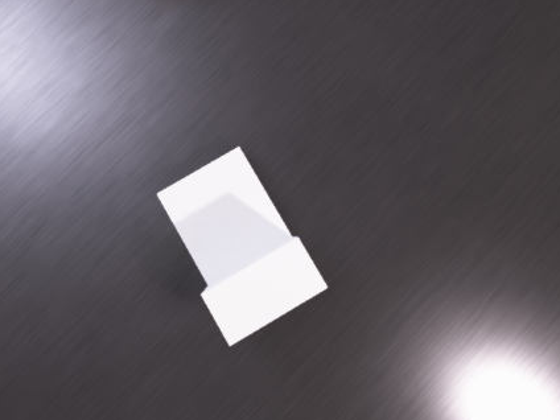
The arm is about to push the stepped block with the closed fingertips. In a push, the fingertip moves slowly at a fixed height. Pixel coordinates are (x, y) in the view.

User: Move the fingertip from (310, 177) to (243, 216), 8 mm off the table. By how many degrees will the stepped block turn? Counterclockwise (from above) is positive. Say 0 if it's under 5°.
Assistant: 24
